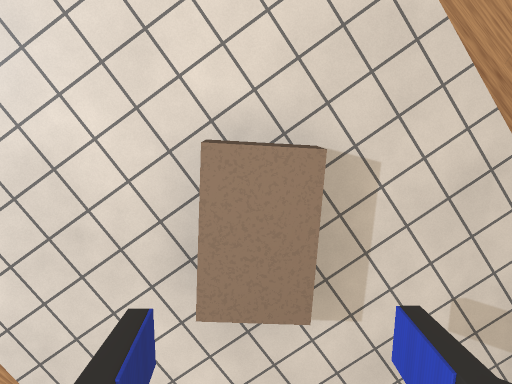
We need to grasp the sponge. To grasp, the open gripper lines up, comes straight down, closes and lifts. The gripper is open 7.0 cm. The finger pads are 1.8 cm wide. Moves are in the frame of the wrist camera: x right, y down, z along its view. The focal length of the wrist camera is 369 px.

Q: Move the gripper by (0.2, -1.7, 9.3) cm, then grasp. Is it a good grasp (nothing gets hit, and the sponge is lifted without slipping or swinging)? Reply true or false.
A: false

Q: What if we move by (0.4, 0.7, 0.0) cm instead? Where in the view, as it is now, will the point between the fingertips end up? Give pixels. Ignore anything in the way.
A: (290, 357)

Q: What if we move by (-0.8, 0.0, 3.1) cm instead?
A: (250, 303)

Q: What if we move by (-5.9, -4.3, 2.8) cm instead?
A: (110, 188)

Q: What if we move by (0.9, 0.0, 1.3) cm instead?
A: (300, 319)

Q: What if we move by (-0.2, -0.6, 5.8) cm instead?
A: (264, 270)

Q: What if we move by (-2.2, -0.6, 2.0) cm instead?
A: (208, 294)
